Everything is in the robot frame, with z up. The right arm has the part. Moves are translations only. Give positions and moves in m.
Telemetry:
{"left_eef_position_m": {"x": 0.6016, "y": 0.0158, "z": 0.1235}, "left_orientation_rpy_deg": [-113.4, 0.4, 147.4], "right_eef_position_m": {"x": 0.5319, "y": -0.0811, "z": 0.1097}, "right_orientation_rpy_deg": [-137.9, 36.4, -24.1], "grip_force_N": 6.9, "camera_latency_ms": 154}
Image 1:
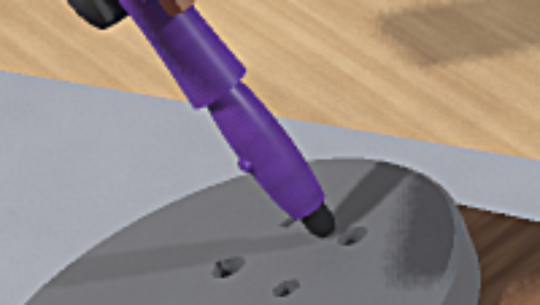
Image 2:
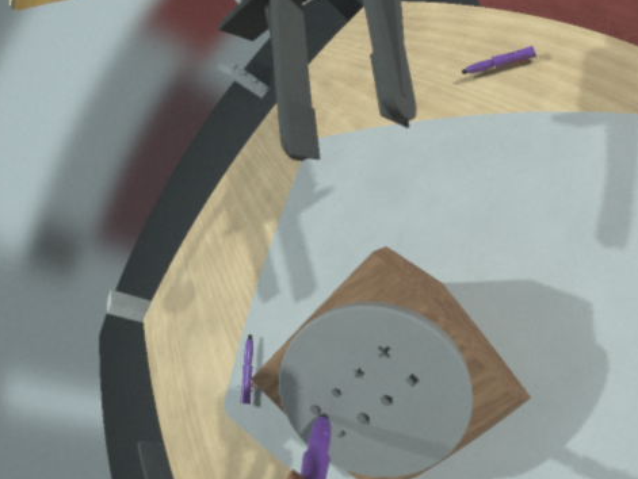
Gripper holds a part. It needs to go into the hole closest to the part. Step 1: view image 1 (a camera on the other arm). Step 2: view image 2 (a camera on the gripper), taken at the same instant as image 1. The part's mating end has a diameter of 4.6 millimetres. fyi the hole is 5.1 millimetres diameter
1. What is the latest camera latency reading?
154 ms
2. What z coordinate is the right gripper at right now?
0.1097
